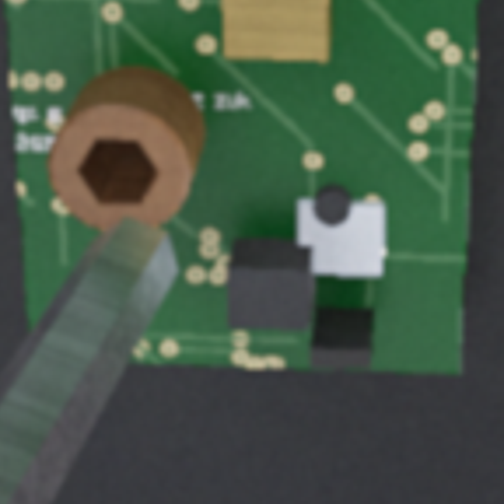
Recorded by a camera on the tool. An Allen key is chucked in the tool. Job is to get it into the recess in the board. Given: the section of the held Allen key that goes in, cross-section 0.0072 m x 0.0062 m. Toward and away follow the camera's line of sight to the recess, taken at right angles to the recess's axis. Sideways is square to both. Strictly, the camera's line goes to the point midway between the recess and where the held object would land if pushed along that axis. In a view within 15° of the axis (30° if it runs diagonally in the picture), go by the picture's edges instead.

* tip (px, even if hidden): (137, 253)
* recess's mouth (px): (118, 172)
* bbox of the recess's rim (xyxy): [78, 138, 157, 205]
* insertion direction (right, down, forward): [0.00, -0.40, 0.92]
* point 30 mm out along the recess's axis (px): (40, 348)
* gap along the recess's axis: 15 mm
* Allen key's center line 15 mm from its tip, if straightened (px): (100, 351)
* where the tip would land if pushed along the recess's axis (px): (166, 175)
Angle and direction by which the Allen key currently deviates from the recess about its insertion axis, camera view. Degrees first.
18° clockwise
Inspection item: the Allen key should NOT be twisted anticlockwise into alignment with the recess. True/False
False
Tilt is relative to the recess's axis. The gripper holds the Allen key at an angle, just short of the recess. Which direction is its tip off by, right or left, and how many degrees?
Right, 6 degrees
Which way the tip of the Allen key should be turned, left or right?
It should be turned to the left.
